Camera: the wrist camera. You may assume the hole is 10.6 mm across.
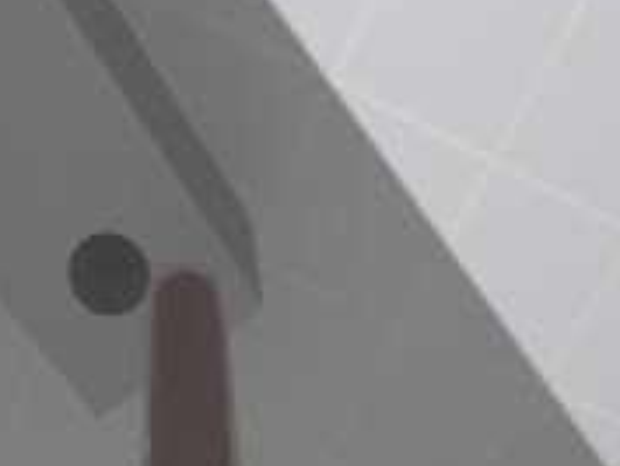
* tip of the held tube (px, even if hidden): [186, 297]
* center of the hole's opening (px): [108, 275]
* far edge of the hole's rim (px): [103, 315]
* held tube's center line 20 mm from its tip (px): [188, 385]
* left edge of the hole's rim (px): [68, 267]
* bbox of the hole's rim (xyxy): [67, 232, 149, 316]
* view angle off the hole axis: 18 deg
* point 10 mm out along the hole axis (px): [102, 302]
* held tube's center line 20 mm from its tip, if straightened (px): [183, 361]
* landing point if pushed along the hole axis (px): [187, 276]
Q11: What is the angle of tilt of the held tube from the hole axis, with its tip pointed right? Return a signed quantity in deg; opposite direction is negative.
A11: -3
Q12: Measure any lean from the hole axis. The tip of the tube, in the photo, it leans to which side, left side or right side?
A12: left
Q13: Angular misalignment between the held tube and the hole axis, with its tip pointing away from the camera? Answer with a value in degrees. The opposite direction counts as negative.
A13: -7
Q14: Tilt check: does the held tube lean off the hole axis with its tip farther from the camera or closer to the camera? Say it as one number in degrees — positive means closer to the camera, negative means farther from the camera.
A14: 7
